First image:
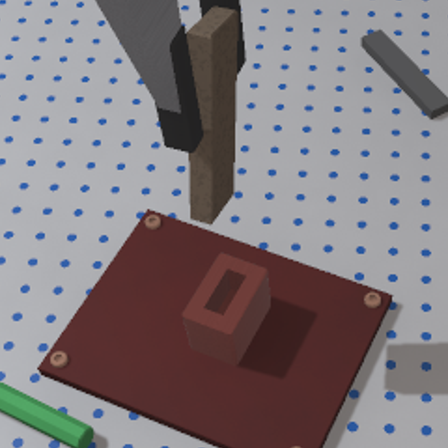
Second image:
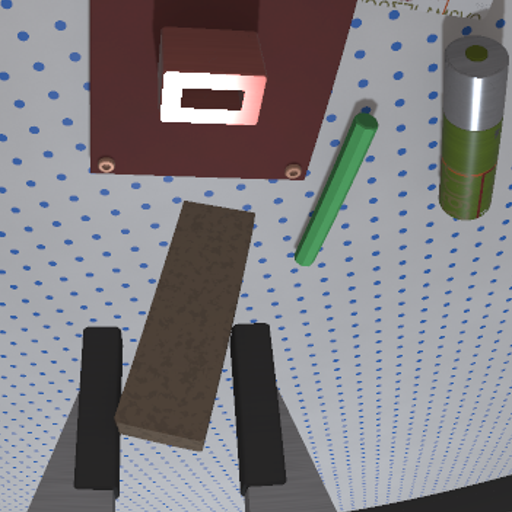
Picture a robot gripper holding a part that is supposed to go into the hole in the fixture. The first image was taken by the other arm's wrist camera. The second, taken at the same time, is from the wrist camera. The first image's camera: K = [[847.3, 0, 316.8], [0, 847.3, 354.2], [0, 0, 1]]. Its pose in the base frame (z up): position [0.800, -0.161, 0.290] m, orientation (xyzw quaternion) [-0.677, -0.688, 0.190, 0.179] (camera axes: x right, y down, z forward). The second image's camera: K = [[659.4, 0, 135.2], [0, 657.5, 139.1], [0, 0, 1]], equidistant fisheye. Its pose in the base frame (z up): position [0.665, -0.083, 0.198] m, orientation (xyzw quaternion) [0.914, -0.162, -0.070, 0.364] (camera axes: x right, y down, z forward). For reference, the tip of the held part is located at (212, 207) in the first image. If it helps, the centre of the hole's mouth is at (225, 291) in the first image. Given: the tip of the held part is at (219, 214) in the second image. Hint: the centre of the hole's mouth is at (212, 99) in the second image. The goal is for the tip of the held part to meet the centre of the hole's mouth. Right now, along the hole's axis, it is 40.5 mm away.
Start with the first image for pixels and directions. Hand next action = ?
Swing the part's tail end 8° left and 13° toward the camera, pivoting on its tip. Roll it 5° clockwise, as seen from its tail end. Move the part 0.8 mm left and 1.2 mm toward the camera. Then slide it straight in.
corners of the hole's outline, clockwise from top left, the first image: (227, 268), (246, 275), (223, 315), (203, 308)
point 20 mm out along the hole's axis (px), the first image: (218, 254)
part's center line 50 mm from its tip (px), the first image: (212, 39)
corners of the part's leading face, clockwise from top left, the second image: (186, 200), (253, 212), (251, 228), (186, 216)
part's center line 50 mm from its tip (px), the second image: (165, 414)
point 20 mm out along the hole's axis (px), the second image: (218, 151)
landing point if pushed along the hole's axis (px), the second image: (207, 99)
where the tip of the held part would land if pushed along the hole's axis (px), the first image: (227, 288)
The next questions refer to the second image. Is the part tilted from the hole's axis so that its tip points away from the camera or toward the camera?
away
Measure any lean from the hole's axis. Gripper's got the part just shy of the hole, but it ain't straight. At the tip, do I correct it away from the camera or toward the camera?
Toward
